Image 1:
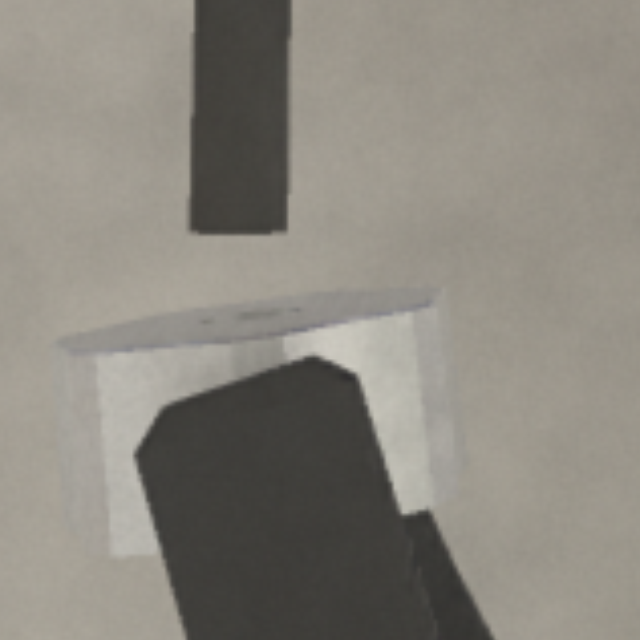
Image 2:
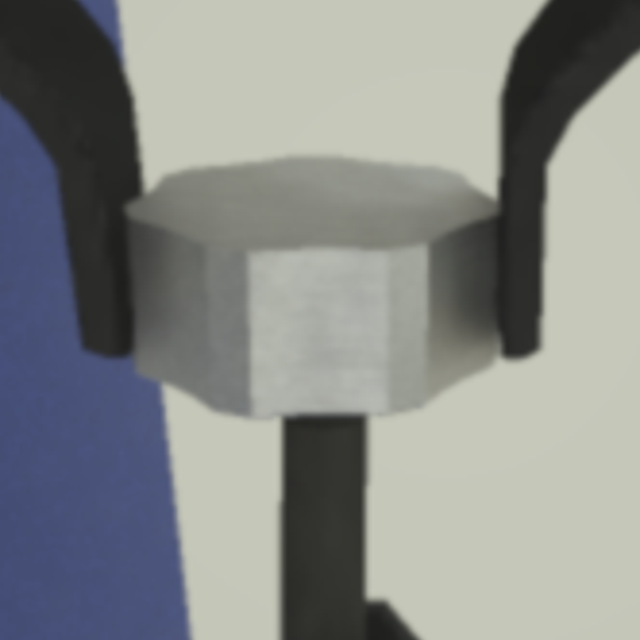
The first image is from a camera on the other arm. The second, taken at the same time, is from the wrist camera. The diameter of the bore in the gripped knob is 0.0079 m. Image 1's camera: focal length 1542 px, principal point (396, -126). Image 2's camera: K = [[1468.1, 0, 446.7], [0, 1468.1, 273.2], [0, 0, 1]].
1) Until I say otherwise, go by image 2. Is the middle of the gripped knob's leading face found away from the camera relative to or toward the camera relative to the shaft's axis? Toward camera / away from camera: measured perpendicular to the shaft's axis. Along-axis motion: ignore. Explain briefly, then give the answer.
Image 2: leading end at (317, 350), shaft at (324, 416)
Image 1: leading end at (251, 315), shaft at (238, 232)
Let g be the gap along the axis, d the offset away from image 2's camera, and s the offset to the right in image 2
s ≈ -0.7 mm
In image 2 it looks 5.6 mm out along the axis: 0.96 g + 0.29 d = 5.6
In image 1 it looks 1.1 mm across the axis (right is positive): -0.98 d - 0.19 s = 1.1
Solving: g = 6.1 mm, d = -1.0 mm
=> toward

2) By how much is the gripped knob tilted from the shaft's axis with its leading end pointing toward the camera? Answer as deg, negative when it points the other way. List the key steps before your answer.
Leading end at (317, 350)
10 mm back along its center line: (315, 237)
If it were straight, that would be at (318, 234)
The difference has a component of 2.4 px toward the camera
At about 2.02 px/mm, that's 2.4 / 2.02 = 1.2 mm
Its tail end leans asin(1.2 / 10) = 7° that way, so its leading end points away from the camera
=> -7

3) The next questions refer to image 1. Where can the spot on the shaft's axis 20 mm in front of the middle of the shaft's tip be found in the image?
(233, 510)

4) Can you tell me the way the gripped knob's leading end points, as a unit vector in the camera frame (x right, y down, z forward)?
[-0.12, -0.98, 0.18]

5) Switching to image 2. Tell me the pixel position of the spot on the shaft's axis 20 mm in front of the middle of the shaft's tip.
(326, 187)

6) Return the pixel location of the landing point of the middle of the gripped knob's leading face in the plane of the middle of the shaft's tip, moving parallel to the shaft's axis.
(316, 419)

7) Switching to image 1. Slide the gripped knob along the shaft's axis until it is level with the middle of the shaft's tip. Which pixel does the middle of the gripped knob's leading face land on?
(253, 232)

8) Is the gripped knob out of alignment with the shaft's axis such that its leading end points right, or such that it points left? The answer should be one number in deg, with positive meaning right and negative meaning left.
-7
